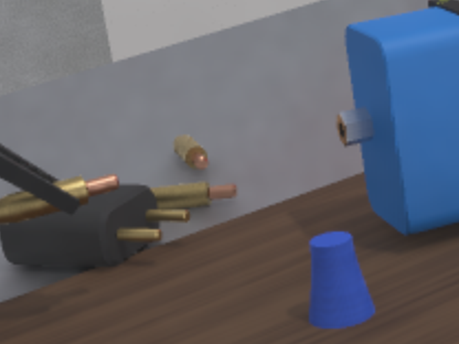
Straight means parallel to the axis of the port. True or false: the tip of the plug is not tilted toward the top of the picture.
False

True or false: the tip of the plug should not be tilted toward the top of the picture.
True
